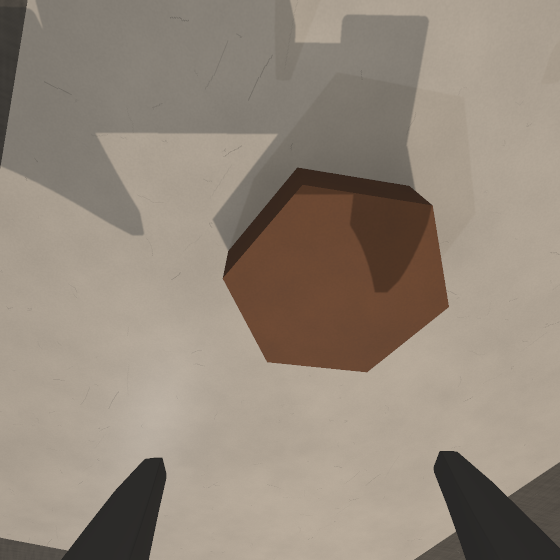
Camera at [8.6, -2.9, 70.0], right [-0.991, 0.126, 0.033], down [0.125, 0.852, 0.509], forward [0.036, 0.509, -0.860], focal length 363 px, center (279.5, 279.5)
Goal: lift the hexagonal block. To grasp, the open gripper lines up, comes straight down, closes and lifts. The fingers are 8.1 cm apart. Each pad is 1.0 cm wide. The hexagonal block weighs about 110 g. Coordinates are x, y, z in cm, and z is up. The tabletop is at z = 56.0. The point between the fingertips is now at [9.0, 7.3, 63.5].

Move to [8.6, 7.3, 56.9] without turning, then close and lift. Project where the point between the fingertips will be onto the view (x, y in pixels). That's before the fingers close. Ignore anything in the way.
[298, 323]

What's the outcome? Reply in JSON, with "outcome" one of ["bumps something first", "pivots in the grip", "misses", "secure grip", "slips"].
{"outcome": "bumps something first"}

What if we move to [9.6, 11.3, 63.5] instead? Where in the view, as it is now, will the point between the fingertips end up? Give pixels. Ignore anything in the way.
[294, 531]

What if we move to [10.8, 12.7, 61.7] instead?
[266, 503]

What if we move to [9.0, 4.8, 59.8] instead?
[286, 320]
